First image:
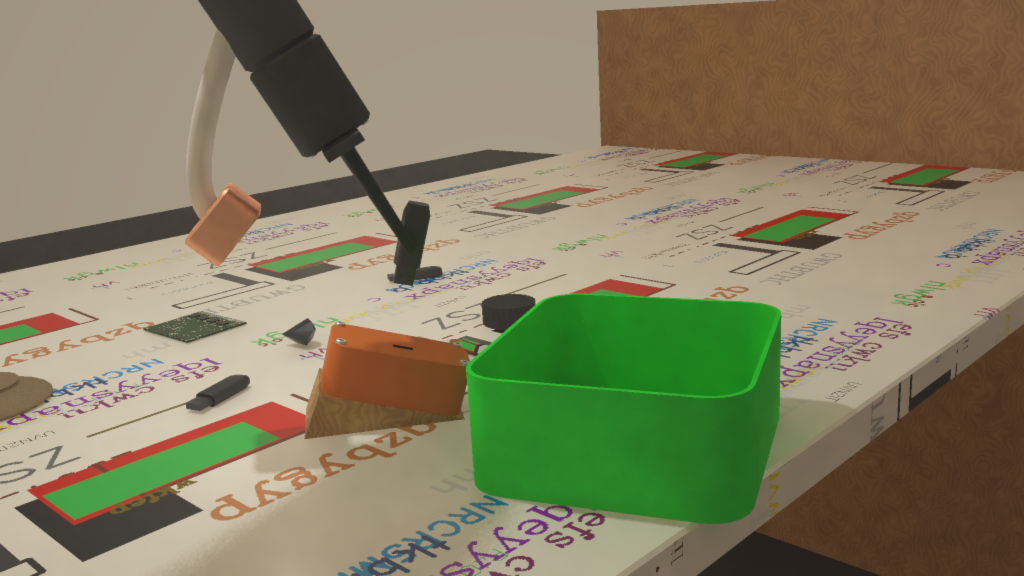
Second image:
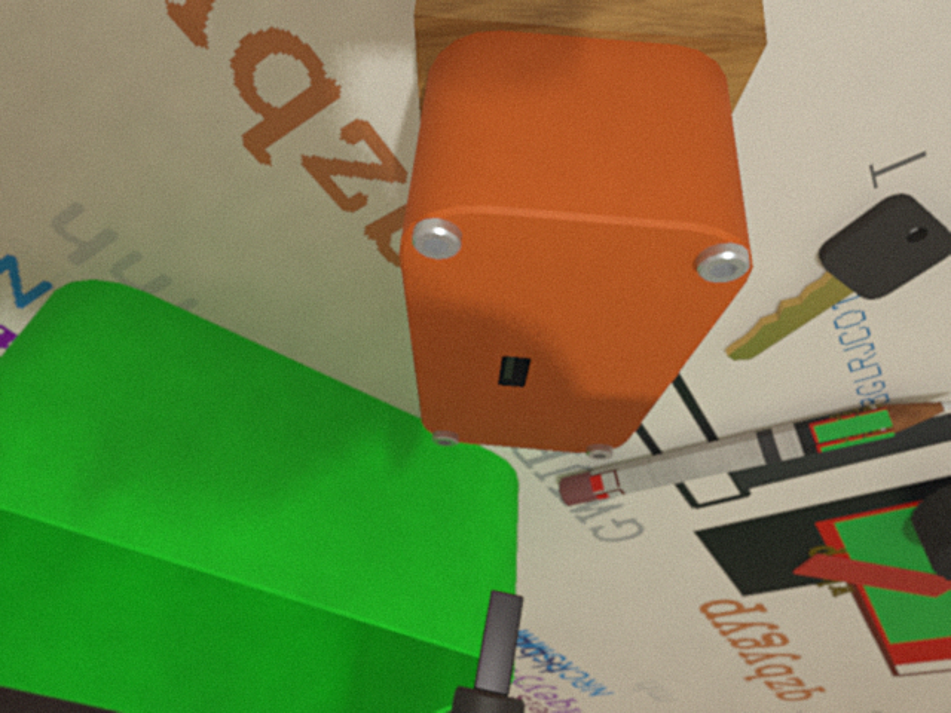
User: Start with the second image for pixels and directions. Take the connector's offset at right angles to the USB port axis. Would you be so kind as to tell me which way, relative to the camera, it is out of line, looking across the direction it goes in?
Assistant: Toward the camera
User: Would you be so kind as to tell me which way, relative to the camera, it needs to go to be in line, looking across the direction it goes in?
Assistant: Away from the camera
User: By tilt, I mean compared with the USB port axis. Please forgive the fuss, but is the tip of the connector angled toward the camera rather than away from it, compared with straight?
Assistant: No
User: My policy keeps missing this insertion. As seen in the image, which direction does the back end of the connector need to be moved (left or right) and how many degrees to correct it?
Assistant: Right, 7 degrees
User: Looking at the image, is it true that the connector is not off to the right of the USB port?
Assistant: No
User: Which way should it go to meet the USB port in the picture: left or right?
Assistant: Left
